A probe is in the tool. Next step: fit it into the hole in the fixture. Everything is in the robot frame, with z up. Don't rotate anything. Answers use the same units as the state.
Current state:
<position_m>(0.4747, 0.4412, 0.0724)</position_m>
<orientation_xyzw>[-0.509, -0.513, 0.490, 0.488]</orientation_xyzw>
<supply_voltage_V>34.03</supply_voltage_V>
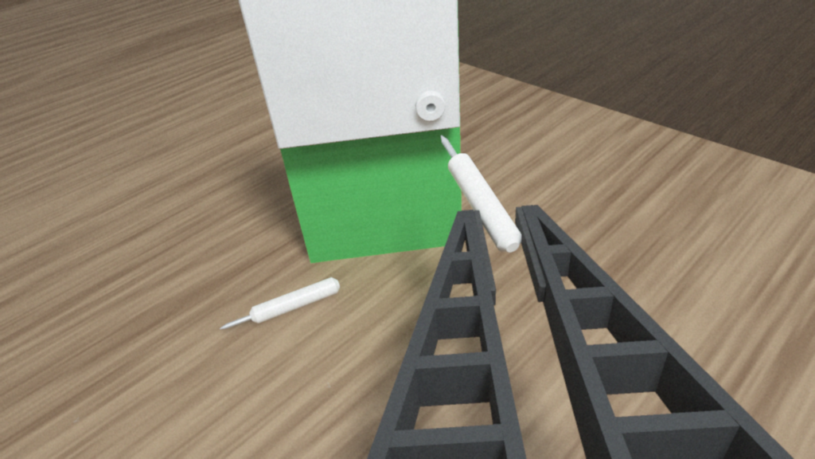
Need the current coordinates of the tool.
(0.4747, 0.4412, 0.0724)
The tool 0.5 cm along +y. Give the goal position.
(0.4747, 0.4462, 0.0724)
